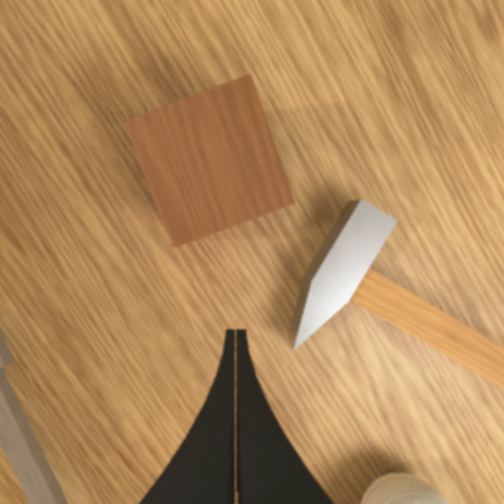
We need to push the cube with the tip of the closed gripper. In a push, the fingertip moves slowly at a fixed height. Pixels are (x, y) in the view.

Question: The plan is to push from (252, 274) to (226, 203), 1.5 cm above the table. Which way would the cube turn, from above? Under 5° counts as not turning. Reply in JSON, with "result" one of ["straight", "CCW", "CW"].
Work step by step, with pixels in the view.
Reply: In the view, it goes mostly up.
The center of mass is at (214, 171). Projected to the push's height, it's at (216, 175).
The push's line passes through the center of mass.
Pushing up, through the center of mass, slides it with almost no turn.
Answer: {"result": "straight"}
